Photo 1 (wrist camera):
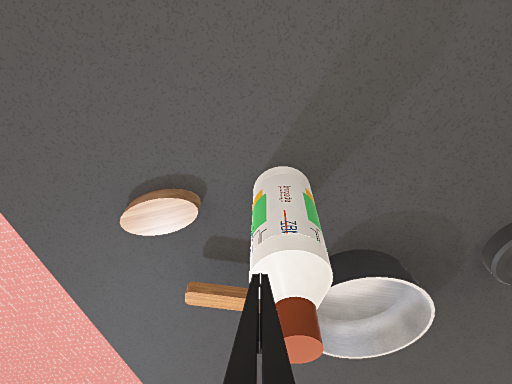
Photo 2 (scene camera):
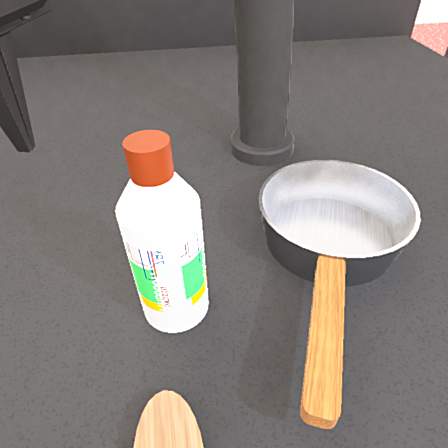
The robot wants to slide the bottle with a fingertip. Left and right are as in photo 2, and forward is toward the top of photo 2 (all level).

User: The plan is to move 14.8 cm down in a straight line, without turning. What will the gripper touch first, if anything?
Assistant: Nothing
